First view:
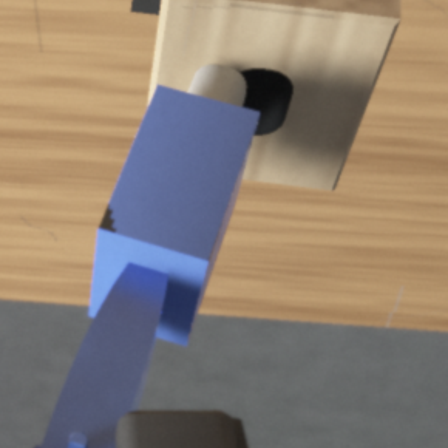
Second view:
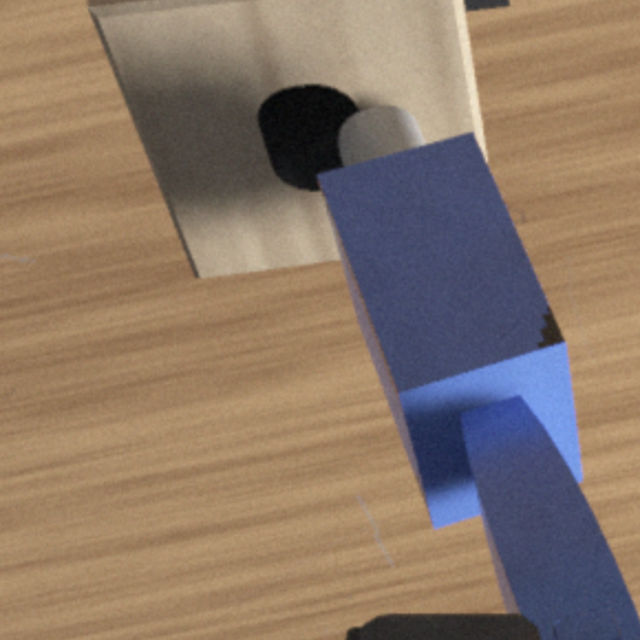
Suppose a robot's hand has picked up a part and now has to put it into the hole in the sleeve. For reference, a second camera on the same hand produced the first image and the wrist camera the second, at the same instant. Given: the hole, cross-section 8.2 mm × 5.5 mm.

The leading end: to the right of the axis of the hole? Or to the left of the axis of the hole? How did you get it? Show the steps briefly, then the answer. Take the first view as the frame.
Leading end at [218, 94], hole at [257, 103]
Gap along the axis ≈ 0.6 mm
Pushed straight in, it lands at [218, 89]
Its miss has a component of 39.6 px left
Scale that way ≈ 11.97 px/mm
Offset = 39.6 / 11.97 = 3.3 mm
Final answer: Left

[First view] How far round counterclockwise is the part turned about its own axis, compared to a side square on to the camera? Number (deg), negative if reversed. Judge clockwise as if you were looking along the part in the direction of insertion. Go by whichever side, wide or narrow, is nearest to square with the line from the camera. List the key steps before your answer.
Across its leading end, its midline runs from [192, 87] to [243, 101]
Square to the camera, that would run from [193, 85] to [243, 103]
So it's rolled about 6° counterclockwise
Final answer: 6

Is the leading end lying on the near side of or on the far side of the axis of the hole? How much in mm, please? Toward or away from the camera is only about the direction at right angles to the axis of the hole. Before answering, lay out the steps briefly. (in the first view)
The first view: leading end at [218, 94], hole at [257, 103]
The second view: leading end at [381, 152], hole at [314, 139]
Let g be the gap along the axis, d the offset away from the first view's camera, and s the offset to the right in the first view
s ≈ -3.3 mm
In the first view it looks -0.6 mm out along the axis: 0.73 g + 0.68 d + 0.02 s = -0.6
In the second view it looks 0.8 mm out along the axis: 0.71 g - 0.68 d + 0.17 s = 0.8
Solving: g = 0.6 mm, d = -1.4 mm
Final answer: Near side, 1.4 mm

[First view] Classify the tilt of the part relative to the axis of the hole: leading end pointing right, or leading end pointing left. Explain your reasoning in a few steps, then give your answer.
Leading end at [218, 94]
30 mm back along its center line: [106, 391]
If it were straight, that would be at [187, 407]
The difference has a component of 81.9 px left
At about 13.91 px/mm, that's 81.9 / 13.91 = 5.9 mm
Its back end leans asin(5.9 / 30) = 11° that way, so its leading end points right
Final answer: Right
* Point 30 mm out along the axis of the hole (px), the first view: [233, 413]
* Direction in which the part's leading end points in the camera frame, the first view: [0.34, -0.83, 0.44]
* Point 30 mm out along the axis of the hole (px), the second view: [356, 612]
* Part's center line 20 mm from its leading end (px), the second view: [492, 428]
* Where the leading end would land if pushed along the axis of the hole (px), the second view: [380, 145]

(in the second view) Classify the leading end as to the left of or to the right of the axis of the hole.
Right

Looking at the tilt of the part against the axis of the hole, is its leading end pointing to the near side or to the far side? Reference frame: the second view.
Far side

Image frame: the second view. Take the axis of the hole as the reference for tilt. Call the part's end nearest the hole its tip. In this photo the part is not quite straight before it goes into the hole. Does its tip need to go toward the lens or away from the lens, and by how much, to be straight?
Toward the lens, 2°

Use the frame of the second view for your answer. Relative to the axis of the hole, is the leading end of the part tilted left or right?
Left

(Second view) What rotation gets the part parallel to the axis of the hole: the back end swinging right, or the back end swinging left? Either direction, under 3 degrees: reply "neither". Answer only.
Left
